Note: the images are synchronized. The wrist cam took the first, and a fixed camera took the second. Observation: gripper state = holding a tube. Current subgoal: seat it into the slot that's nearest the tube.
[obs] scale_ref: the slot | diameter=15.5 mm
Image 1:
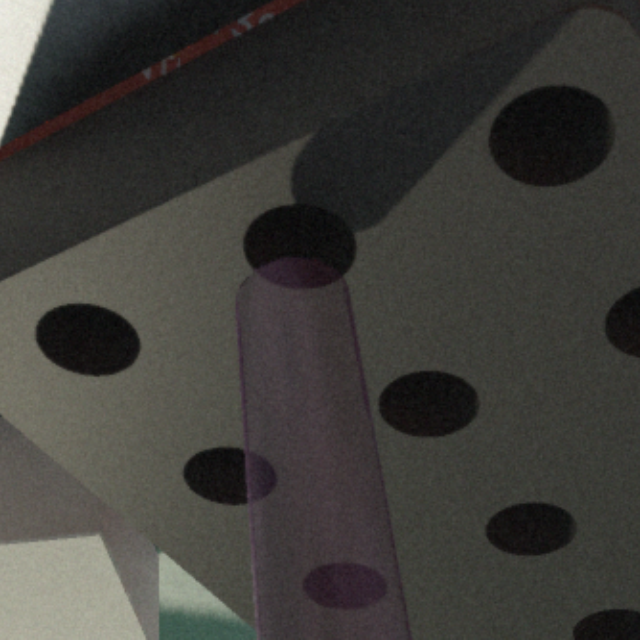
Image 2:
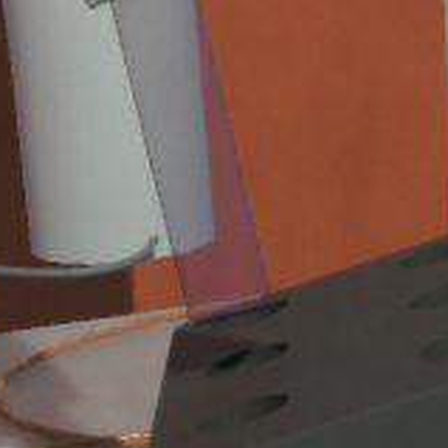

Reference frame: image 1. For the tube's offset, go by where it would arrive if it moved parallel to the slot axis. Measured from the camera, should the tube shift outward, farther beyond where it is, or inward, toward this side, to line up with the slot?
Inward

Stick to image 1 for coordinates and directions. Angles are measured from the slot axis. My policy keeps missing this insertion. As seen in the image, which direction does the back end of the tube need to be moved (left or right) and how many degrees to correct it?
Left, 8 degrees
